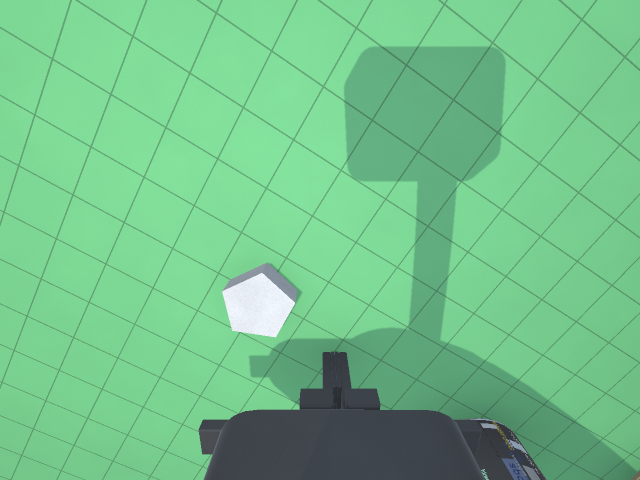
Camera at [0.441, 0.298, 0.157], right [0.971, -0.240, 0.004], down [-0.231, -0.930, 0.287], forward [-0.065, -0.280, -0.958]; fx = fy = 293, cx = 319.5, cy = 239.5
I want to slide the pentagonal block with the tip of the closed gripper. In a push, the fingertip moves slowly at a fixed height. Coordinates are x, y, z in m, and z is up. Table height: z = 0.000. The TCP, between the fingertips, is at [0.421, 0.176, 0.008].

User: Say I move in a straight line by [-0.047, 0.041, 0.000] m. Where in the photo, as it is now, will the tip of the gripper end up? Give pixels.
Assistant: [239, 321]

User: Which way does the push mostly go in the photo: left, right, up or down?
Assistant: left

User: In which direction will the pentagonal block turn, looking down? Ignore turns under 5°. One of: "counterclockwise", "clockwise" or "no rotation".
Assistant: clockwise
